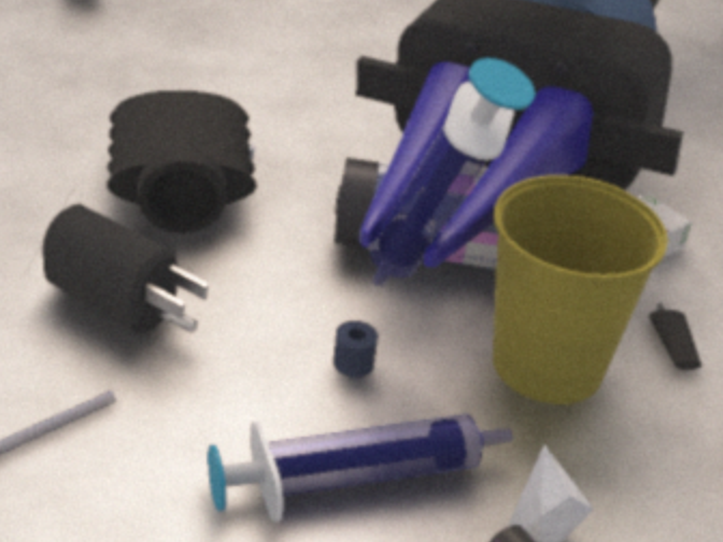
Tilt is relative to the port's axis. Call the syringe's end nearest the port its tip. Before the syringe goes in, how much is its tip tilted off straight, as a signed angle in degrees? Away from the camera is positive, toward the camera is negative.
+8°
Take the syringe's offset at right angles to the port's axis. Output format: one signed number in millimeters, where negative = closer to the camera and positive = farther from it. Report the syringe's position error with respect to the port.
10.6
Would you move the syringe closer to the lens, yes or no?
Yes
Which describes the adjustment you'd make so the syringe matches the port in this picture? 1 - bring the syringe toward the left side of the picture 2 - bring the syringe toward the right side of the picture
1
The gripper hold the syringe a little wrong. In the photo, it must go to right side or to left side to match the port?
Left side
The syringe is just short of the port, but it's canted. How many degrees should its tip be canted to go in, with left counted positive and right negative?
-17°
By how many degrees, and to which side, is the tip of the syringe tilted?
17° to the left
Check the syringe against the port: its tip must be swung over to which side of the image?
Right
